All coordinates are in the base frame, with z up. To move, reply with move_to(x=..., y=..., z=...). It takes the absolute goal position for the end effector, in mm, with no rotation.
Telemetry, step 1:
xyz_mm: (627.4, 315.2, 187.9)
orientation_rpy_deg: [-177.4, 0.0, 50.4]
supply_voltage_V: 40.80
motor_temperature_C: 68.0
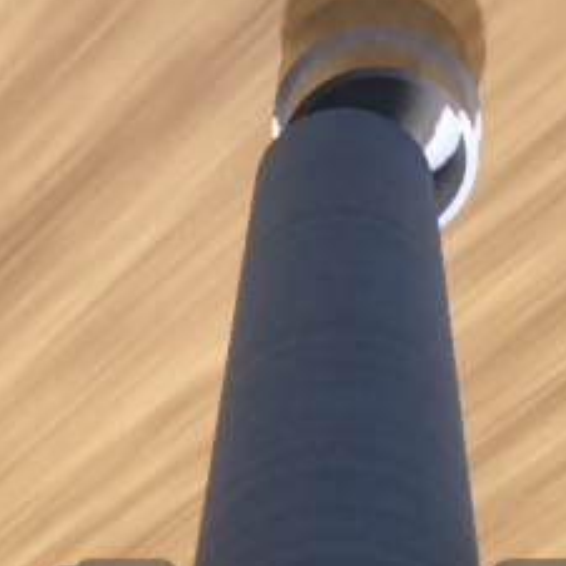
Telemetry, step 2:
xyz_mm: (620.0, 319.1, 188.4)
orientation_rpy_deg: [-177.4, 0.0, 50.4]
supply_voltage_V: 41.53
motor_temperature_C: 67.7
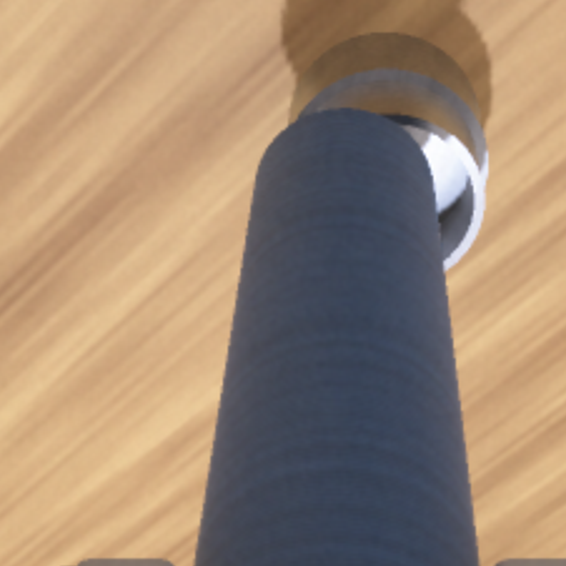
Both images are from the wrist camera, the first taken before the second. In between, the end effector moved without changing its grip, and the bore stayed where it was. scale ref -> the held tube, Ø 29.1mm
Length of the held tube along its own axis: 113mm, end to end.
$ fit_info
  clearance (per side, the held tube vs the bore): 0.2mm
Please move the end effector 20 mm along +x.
move_to(x=640.0, y=319.1, z=188.4)
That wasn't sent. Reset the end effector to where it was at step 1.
move_to(x=627.4, y=315.2, z=187.9)
